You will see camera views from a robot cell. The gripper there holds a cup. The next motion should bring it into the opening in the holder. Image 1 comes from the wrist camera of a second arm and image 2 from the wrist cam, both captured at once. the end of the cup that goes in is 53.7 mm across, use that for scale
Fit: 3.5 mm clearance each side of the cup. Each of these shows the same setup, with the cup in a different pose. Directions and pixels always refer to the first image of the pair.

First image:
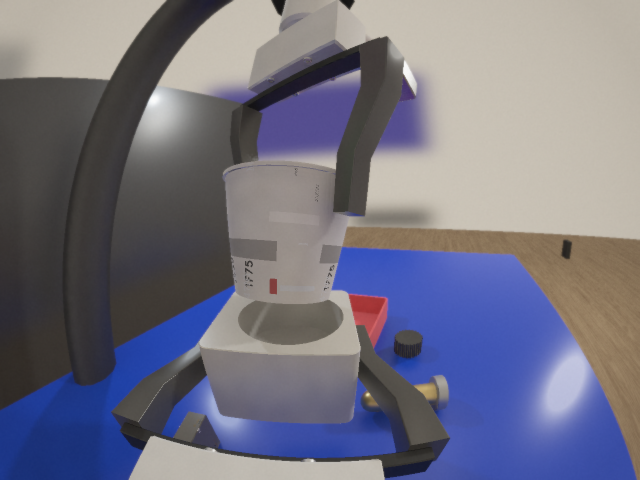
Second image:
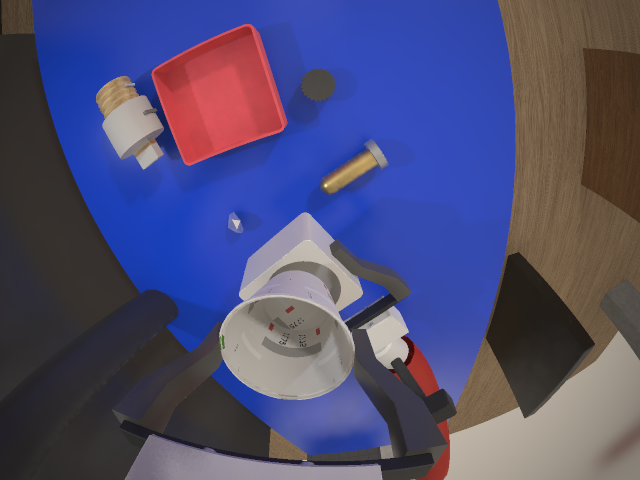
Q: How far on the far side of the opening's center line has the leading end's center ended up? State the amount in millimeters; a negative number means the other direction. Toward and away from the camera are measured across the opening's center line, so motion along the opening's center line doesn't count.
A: 4.5
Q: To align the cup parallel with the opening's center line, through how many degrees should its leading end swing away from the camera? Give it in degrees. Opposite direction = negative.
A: 13.7
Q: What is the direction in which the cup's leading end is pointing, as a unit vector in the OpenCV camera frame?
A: [-0.07, 1.00, -0.01]

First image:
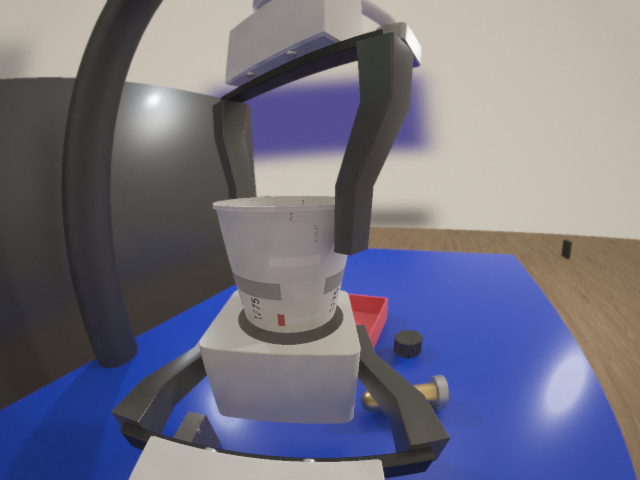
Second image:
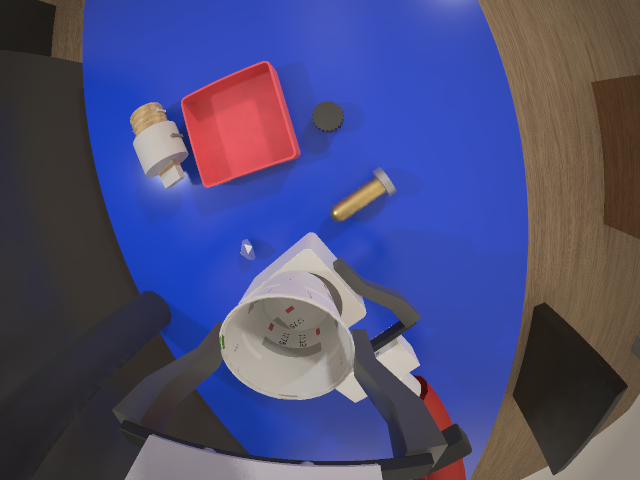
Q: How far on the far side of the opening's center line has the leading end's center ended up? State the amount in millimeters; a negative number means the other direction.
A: 7.1
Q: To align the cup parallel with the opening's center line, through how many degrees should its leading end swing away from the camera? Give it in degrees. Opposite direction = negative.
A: 0.0
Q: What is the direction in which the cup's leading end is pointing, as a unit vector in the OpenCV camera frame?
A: [0.00, 0.97, 0.23]

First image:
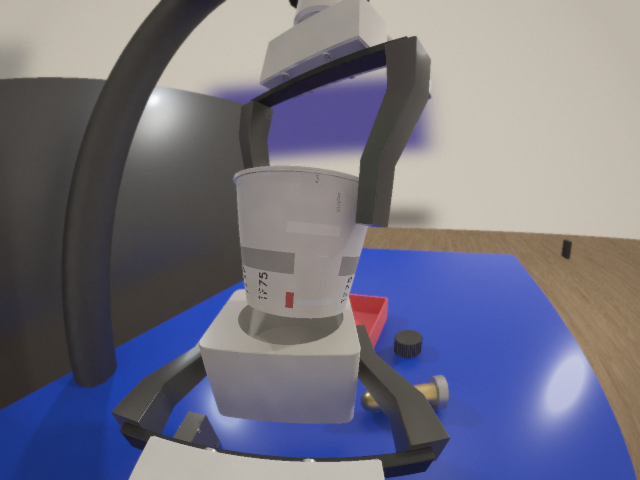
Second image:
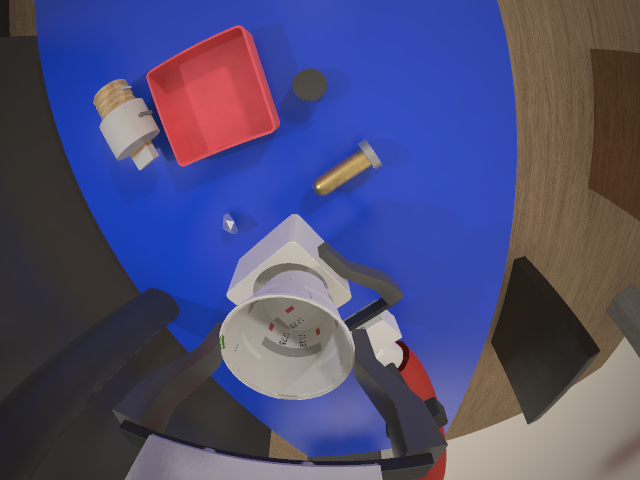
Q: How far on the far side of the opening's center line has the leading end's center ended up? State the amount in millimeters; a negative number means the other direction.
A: -3.9
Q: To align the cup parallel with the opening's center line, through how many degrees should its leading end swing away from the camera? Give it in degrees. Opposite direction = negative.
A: 12.3
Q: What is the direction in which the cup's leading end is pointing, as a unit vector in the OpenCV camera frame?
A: [-0.09, 1.00, 0.01]

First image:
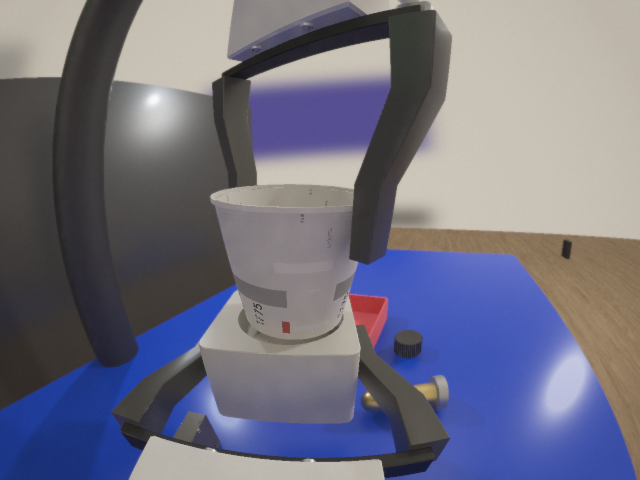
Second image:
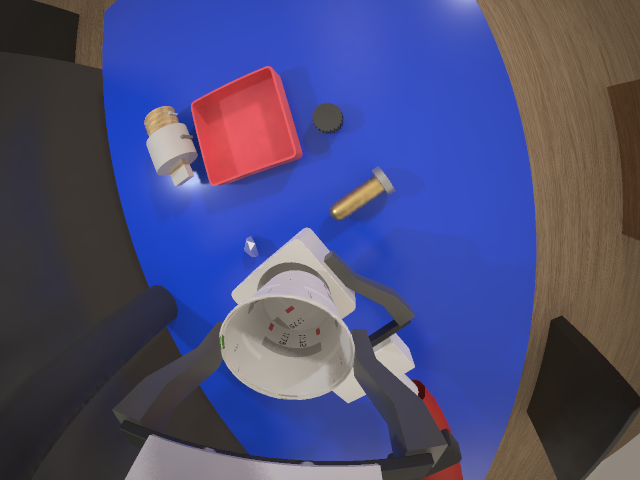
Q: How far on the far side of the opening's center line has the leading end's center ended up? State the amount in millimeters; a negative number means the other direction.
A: -3.2
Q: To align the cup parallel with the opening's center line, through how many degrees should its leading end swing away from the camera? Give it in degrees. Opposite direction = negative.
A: -5.2
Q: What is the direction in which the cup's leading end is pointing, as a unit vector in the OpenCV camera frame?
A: [-0.03, 0.95, 0.32]
